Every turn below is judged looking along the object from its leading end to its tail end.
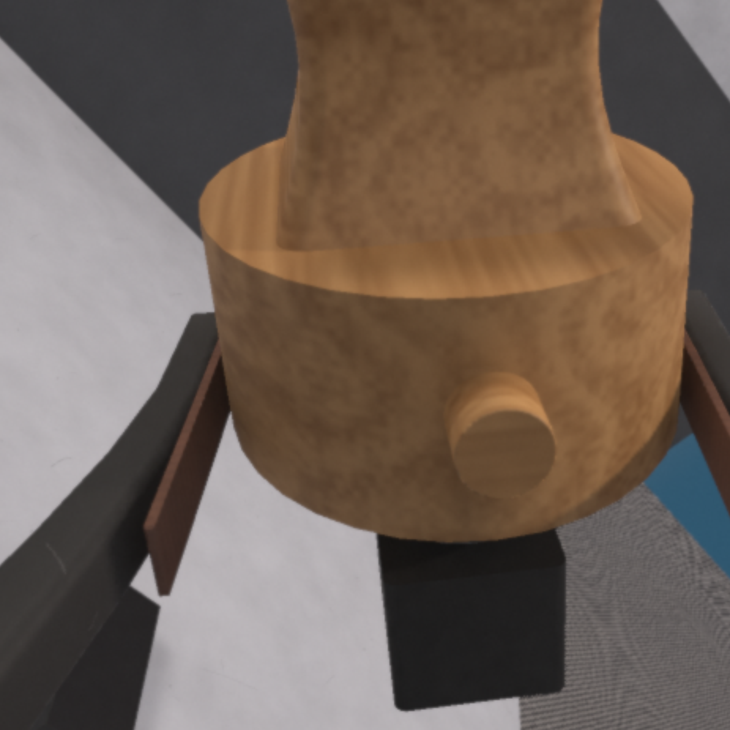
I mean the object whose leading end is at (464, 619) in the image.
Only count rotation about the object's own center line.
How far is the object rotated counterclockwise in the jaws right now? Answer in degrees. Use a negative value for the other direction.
-6
